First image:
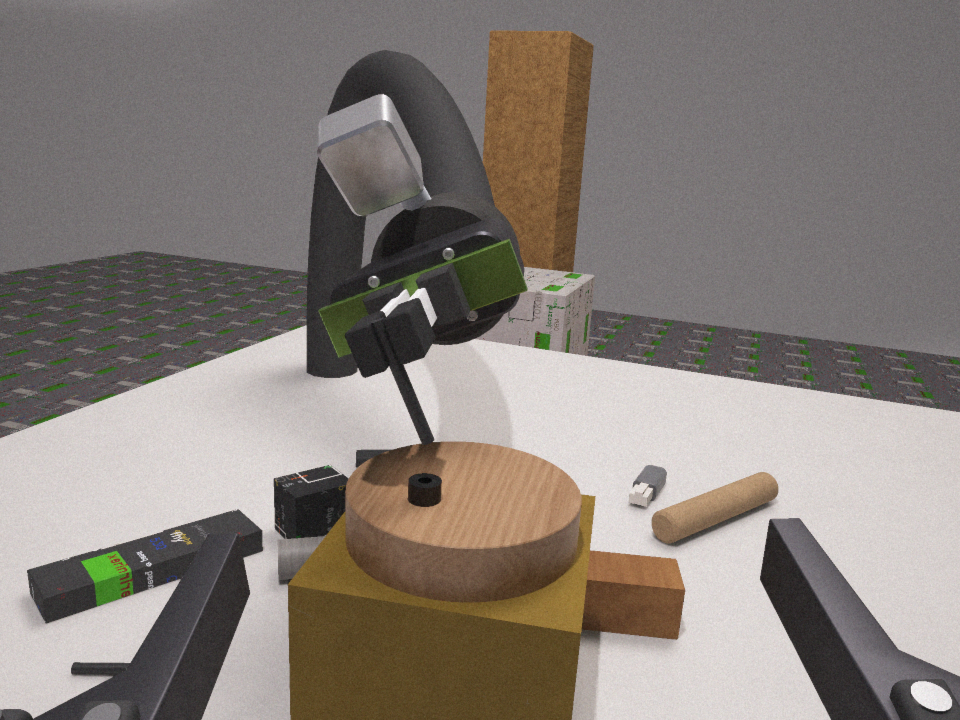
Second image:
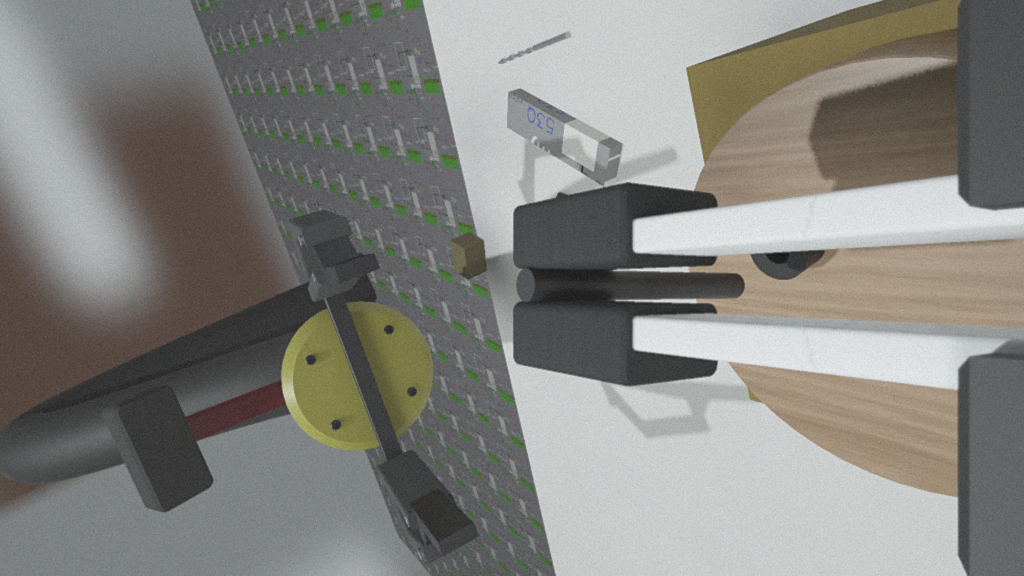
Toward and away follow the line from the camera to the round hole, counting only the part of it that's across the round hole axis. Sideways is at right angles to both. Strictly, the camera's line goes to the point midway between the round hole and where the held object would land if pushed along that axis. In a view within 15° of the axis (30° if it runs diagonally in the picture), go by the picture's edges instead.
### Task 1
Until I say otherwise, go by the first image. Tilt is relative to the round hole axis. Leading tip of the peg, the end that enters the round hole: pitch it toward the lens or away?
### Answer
Away
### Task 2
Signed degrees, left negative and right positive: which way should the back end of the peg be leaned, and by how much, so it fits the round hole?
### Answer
+23.7°
